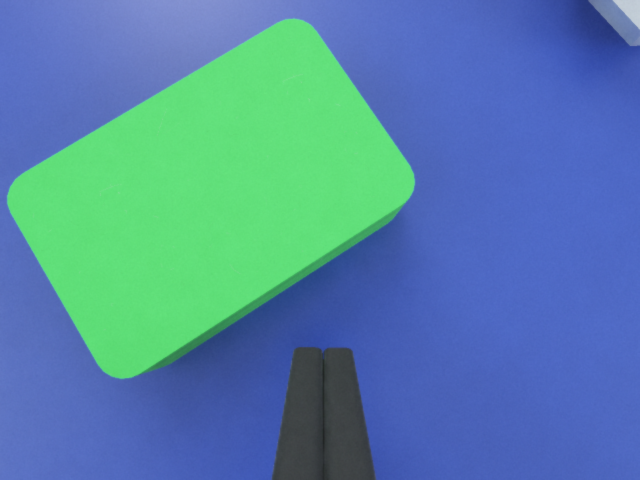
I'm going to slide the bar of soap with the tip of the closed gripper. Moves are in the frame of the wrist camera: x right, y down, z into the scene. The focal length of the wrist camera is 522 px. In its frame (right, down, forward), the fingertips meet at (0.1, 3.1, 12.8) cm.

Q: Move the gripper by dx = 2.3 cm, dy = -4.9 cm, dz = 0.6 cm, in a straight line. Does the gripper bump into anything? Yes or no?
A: Yes

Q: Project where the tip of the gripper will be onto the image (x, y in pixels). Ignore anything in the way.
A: (410, 171)

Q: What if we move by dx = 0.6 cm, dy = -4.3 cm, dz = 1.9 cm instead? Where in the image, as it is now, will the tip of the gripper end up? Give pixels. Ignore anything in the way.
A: (345, 198)

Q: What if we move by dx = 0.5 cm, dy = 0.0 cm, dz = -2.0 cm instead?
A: (346, 392)

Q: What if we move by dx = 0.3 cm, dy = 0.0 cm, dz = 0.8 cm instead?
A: (333, 359)
